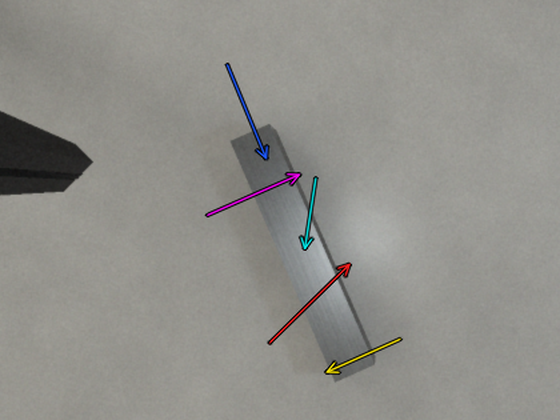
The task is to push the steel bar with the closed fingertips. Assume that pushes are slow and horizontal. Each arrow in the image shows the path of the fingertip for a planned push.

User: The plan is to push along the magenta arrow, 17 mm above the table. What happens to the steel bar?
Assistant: It slides, and turns clockwise by about 25° (seen from above).
